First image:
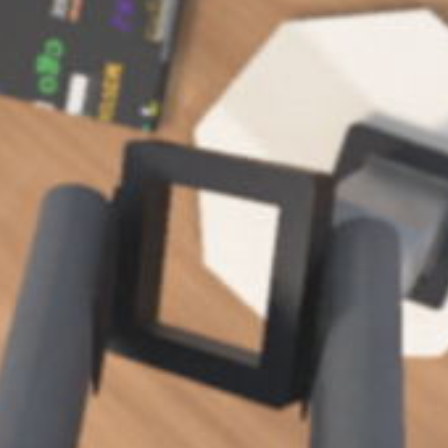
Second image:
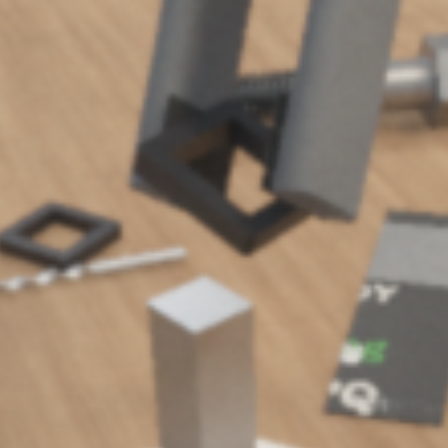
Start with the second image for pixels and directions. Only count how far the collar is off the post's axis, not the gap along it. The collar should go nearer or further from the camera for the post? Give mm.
Further, 9 mm.

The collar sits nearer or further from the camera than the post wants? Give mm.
Nearer, 9 mm.

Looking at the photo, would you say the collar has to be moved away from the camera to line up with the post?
Yes

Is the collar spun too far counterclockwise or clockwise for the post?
Counterclockwise

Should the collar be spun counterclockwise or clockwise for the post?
Clockwise

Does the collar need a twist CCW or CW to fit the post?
It needs an 11.5° twist CW.

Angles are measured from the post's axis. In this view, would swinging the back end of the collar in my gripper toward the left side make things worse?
No

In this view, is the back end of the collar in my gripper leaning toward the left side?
No

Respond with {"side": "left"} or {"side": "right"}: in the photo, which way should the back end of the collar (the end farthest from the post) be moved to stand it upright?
{"side": "left"}

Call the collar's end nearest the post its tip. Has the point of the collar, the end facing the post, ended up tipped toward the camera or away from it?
Away from it

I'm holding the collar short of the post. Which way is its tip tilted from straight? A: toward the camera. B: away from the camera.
B

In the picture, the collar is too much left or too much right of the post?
Too much right
